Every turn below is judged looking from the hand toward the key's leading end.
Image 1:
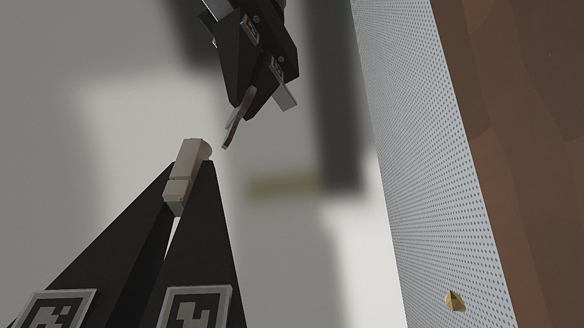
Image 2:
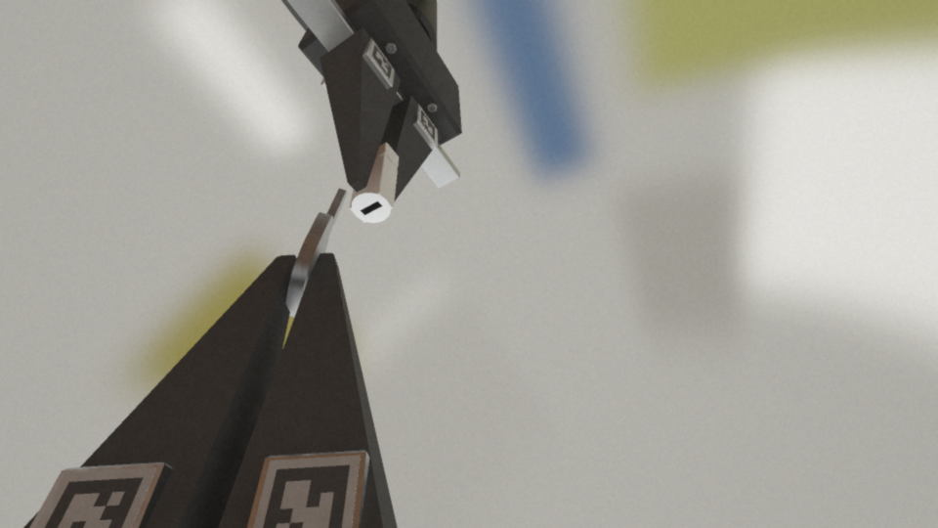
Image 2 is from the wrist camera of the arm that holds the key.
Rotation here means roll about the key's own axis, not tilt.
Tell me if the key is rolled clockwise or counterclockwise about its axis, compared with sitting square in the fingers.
clockwise
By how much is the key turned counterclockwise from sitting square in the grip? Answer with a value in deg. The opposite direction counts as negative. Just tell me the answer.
-23.6
